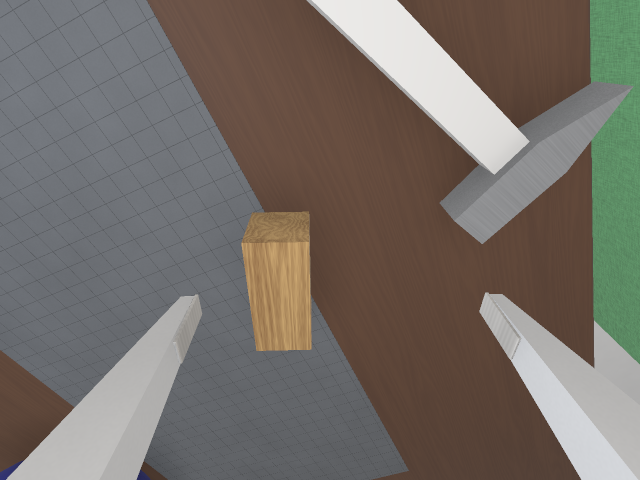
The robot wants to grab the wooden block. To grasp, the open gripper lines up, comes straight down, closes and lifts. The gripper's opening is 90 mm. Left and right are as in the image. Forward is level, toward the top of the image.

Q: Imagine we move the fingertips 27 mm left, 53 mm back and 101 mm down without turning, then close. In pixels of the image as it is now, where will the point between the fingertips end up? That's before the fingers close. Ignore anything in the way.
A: (286, 264)

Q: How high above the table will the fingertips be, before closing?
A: 17 mm

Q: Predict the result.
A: It's held firmly, and lifts cleanly.
